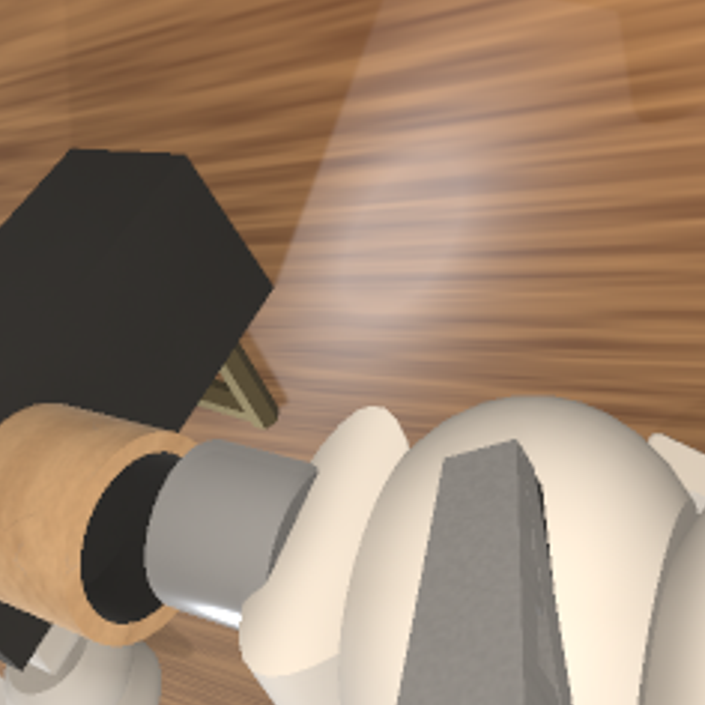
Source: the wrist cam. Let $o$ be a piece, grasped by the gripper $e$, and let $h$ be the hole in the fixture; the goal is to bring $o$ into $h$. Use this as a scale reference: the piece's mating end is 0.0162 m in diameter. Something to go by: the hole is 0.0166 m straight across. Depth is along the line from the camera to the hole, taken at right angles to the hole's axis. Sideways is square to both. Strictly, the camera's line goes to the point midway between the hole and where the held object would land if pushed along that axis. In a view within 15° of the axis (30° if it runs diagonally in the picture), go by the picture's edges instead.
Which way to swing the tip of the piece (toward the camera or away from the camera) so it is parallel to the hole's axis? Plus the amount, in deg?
away, 11.3°
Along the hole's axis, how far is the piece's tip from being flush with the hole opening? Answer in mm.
4.3 mm
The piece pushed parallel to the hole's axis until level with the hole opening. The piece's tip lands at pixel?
(163, 510)
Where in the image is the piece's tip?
(192, 519)
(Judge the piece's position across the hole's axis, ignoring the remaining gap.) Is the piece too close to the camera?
No.
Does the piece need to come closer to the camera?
Yes.
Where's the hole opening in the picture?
(146, 536)
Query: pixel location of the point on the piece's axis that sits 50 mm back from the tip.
(685, 667)
